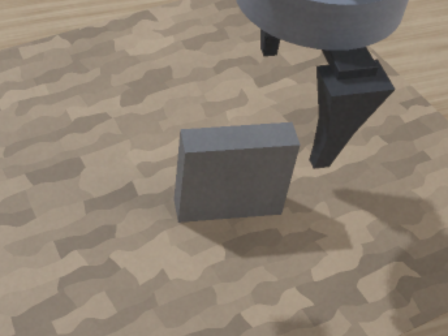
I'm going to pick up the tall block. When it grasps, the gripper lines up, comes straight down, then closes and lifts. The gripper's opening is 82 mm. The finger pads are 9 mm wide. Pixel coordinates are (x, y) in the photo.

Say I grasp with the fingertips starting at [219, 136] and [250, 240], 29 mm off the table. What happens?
It's held firmly, and lifts cleanly.
